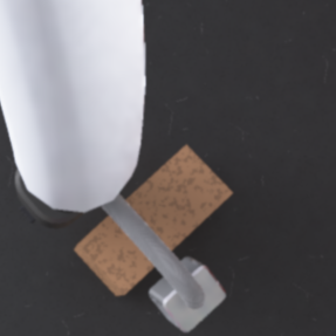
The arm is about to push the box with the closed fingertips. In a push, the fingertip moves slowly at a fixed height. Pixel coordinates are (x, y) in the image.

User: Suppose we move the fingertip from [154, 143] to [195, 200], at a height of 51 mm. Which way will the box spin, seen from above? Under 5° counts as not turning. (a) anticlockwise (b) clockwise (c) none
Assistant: b
